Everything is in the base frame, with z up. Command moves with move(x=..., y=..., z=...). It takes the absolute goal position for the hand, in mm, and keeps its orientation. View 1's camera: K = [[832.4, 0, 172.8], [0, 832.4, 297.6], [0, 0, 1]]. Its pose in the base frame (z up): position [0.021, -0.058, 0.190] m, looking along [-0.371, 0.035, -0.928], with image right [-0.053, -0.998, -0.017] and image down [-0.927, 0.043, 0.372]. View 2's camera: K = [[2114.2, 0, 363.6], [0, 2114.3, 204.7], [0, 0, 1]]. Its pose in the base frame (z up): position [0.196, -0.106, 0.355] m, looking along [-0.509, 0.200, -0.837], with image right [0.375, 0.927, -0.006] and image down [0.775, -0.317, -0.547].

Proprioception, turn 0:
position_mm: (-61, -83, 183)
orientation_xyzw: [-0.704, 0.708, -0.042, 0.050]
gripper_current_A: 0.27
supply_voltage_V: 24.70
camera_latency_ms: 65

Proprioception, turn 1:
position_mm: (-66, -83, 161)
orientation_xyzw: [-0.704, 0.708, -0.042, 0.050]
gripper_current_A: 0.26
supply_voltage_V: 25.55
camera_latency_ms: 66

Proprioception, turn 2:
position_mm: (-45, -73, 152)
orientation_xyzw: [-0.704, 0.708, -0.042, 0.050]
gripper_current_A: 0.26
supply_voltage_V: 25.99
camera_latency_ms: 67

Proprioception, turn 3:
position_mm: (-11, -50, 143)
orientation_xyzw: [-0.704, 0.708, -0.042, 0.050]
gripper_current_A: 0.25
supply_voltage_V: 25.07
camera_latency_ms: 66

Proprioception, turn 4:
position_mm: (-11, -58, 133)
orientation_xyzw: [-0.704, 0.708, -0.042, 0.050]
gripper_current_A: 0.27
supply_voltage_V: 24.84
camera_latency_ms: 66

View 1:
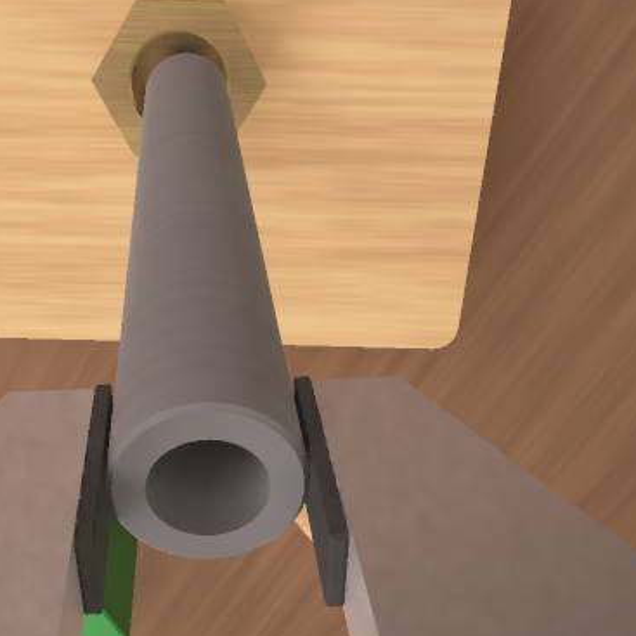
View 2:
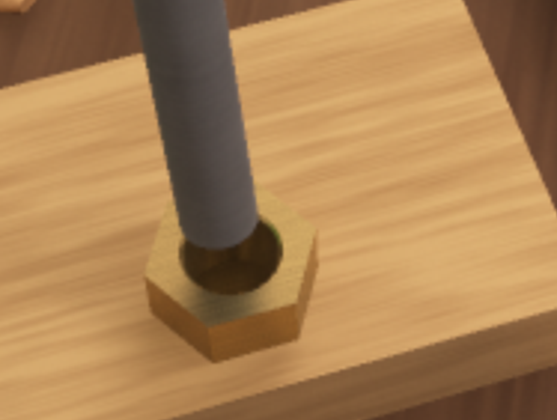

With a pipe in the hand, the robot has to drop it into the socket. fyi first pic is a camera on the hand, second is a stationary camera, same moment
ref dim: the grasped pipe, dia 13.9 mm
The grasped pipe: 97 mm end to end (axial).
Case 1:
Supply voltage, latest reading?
24.84 V
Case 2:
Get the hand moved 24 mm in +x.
move(x=13, y=-58, z=133)
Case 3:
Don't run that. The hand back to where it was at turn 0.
move(x=-61, y=-83, z=183)
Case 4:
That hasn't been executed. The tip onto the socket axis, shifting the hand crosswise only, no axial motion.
move(x=-10, y=-57, z=133)
